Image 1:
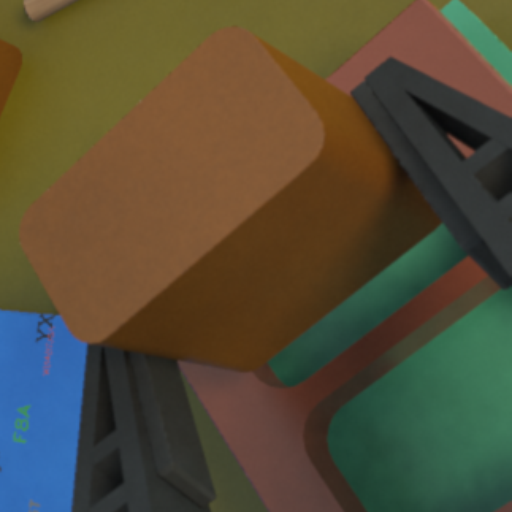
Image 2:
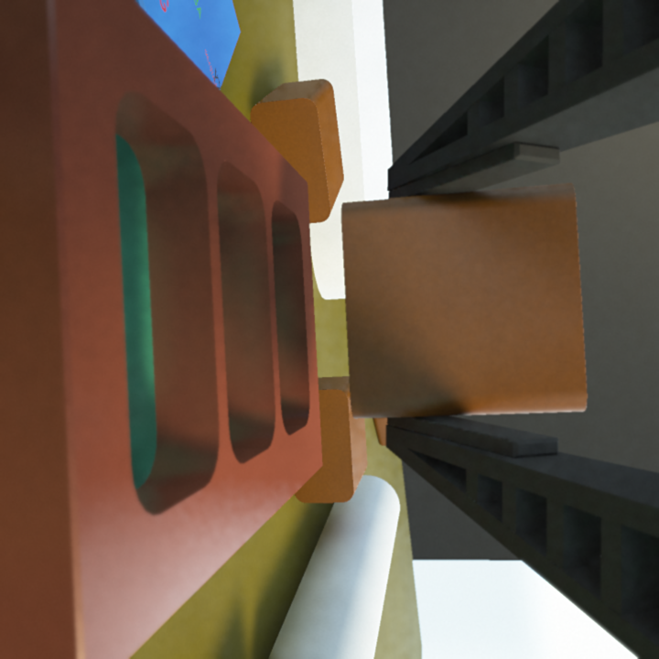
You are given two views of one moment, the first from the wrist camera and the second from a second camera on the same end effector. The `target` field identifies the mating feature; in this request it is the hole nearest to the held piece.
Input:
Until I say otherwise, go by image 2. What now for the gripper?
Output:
It's lined up and straight, so guide it straight in.
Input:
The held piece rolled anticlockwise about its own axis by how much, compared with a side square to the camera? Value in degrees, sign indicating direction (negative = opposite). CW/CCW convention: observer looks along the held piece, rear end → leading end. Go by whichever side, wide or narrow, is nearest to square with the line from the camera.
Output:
-2.5
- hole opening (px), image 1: [337, 250]
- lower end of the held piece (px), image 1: [301, 243]
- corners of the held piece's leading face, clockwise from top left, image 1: [165, 271], [367, 98], [461, 209], [238, 384]
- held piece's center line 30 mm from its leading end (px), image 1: [187, 198]
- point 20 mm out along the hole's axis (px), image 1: [271, 224]
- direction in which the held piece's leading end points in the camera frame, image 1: [0.65, 0.20, 0.73]
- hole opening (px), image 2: [292, 318]
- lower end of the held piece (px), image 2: [353, 311]
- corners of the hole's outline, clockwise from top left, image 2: [269, 193], [300, 217], [311, 422], [282, 440]
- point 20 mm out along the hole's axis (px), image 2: [404, 311]
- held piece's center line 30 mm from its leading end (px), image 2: [531, 301]
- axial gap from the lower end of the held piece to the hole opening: 11.2 mm
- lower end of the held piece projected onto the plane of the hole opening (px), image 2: [291, 315]
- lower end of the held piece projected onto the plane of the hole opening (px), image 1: [337, 256]
